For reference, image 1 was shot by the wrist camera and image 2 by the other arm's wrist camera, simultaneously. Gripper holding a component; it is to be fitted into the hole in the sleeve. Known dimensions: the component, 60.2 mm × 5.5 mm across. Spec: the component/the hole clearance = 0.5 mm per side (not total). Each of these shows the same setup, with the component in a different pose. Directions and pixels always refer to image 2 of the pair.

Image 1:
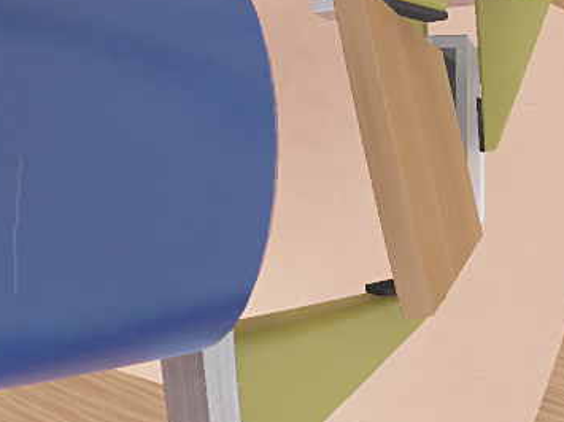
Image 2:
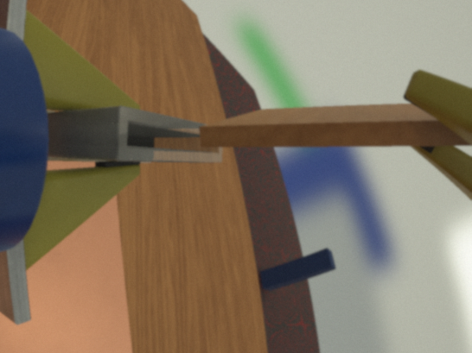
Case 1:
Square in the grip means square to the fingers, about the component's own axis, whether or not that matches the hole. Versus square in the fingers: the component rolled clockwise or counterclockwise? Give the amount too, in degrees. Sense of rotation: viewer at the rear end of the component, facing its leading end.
Counterclockwise, 12.6°

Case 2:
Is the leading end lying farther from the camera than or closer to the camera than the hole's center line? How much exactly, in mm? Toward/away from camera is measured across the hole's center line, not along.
Farther, 5 mm

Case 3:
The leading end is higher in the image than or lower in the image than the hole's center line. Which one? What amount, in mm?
Higher, 6 mm
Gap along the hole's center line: 20 mm

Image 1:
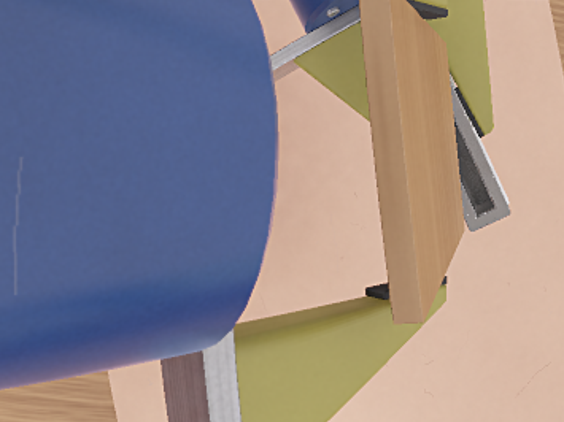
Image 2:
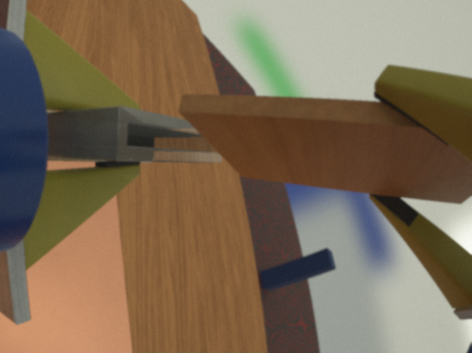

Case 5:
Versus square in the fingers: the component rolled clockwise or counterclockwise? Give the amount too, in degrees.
Counterclockwise, 5.5°

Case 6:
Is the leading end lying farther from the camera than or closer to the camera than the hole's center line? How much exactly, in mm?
Farther, 2 mm

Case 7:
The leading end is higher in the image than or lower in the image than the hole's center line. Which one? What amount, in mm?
Lower, 1 mm
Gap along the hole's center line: 13 mm
